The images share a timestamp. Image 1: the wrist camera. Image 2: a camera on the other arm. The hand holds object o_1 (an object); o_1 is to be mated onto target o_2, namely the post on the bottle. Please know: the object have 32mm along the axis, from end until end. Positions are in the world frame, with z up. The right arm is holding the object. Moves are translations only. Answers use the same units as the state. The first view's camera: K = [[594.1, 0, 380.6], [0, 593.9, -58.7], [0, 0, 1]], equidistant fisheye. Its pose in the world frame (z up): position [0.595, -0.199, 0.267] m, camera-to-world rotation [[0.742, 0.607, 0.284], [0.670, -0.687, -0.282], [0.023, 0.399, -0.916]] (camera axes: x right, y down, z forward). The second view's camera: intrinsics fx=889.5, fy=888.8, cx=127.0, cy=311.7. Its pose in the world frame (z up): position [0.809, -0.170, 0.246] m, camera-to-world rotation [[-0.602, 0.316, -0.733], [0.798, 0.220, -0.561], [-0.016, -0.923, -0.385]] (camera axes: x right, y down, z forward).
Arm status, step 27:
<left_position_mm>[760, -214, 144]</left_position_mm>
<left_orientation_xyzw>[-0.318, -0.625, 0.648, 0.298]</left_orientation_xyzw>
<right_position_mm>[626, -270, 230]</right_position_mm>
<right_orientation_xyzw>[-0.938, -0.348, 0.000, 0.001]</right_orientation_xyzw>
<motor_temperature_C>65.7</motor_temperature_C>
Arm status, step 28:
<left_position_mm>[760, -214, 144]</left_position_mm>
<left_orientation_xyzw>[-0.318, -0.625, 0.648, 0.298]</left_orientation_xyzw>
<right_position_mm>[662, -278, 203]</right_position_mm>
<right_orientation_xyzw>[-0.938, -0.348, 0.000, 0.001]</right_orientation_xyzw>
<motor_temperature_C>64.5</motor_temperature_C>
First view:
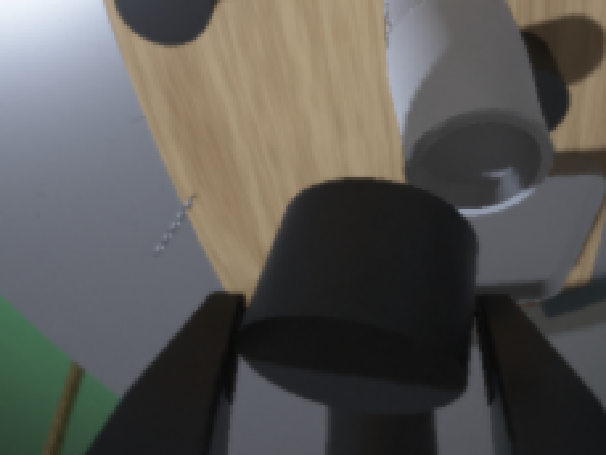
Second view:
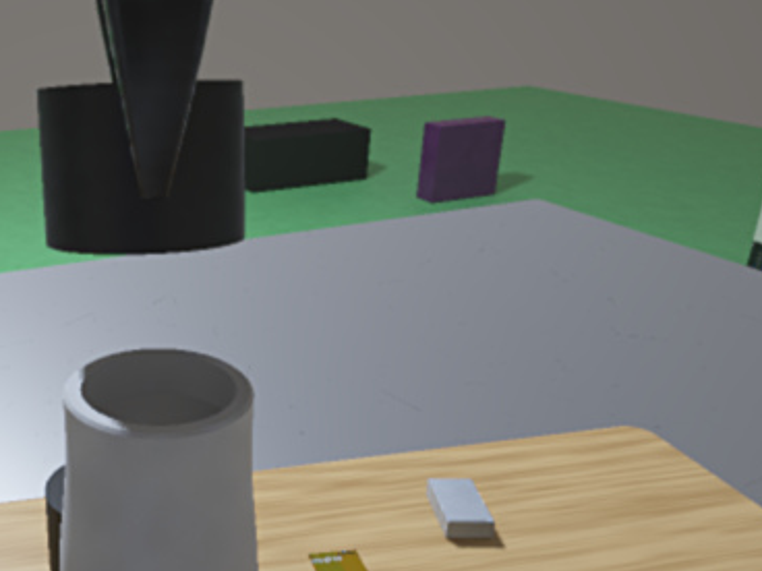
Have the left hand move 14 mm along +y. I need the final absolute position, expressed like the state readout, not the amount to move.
[760, -200, 144]
